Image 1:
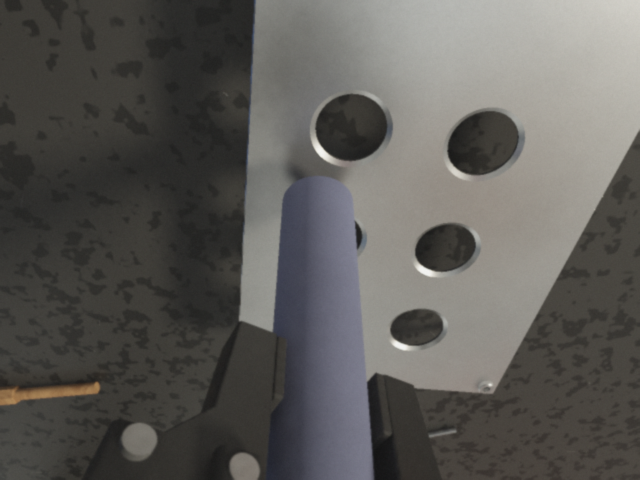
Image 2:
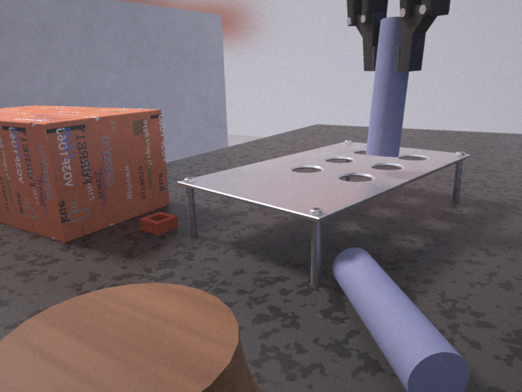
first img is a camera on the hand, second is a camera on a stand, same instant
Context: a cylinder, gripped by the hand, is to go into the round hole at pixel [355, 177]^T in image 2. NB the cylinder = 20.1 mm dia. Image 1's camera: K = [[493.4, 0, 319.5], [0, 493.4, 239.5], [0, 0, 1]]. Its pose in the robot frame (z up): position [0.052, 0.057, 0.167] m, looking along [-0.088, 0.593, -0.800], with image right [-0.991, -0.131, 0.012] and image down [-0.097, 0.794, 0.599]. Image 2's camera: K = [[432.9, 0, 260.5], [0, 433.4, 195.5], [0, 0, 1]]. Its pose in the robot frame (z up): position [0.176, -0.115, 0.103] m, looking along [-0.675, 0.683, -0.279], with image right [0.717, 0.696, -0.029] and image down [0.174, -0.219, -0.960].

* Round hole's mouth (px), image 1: (351,130)
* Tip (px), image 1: (317,203)
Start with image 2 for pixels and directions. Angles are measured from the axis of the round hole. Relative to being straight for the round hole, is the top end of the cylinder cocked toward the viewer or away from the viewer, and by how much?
Away from the viewer, 8°
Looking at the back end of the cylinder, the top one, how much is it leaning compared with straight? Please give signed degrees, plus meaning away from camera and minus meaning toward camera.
+8°
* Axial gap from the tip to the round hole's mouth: 11.6 mm
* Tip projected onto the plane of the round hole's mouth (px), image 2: (381,173)
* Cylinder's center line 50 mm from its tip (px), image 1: (317,359)
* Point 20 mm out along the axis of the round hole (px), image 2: (356,145)
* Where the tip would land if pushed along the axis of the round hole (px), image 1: (317,183)
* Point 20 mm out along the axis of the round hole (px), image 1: (356,164)
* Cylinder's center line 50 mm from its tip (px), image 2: (391,74)
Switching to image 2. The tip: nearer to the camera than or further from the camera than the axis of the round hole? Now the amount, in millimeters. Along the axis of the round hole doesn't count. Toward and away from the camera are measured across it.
Further, 12.0 mm
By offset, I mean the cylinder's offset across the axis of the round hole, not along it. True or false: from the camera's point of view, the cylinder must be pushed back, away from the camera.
False
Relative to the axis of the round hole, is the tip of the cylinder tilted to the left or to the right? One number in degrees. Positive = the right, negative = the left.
-4
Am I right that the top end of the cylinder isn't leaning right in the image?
No
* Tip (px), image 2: (382,155)
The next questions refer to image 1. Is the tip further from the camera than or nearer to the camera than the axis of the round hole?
Further
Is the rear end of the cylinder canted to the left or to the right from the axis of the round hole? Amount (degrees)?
Left, 1°
